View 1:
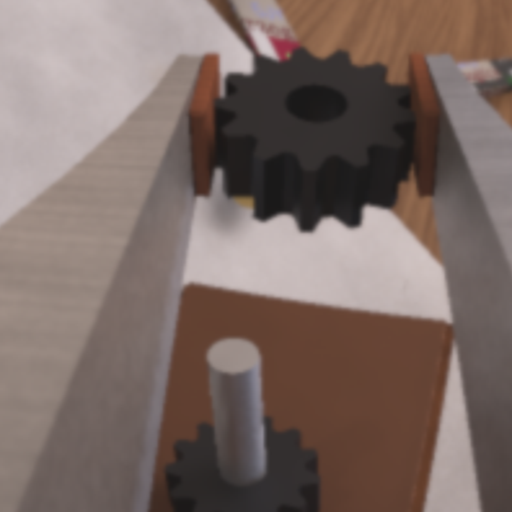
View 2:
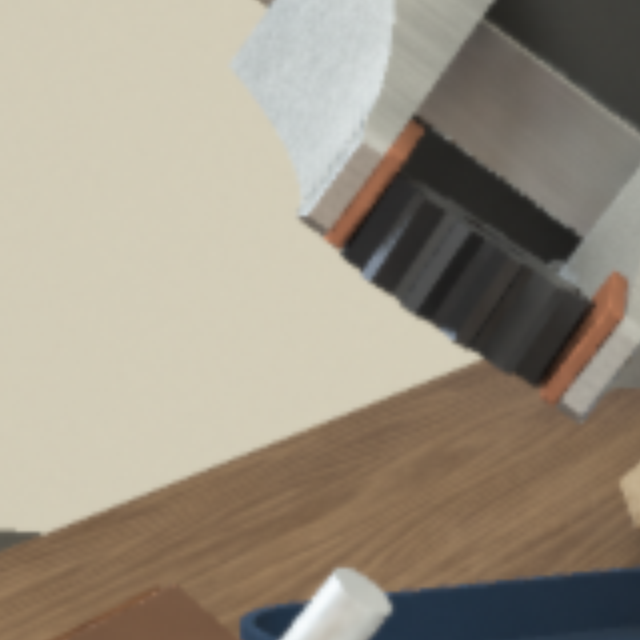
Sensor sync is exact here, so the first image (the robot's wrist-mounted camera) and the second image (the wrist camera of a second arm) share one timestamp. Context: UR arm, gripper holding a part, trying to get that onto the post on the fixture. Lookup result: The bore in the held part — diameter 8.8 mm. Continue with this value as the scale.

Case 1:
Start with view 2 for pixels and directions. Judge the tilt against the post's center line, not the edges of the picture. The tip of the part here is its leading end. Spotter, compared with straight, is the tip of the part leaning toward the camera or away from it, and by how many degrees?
Toward the camera, 9.4°
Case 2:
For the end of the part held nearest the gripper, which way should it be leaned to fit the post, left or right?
right
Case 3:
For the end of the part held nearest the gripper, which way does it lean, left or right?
left
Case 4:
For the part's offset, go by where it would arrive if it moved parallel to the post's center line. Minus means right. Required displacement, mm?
-12.4 mm
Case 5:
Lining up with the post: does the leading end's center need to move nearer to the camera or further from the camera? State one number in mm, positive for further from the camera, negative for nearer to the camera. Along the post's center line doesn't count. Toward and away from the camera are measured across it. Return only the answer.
+5.8
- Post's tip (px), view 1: [233, 355]
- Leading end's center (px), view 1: [312, 164]
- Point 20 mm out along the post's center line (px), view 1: [226, 261]
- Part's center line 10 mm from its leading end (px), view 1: [315, 110]
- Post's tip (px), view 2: [363, 590]
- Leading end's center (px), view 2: [440, 318]
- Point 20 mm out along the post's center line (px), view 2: [459, 466]
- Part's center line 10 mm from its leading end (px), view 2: [488, 246]
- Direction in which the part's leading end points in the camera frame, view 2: [-0.55, 0.83, 0.10]
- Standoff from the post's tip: 34.8 mm
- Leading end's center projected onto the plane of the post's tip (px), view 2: [270, 541]
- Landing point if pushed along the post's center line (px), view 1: [312, 337]
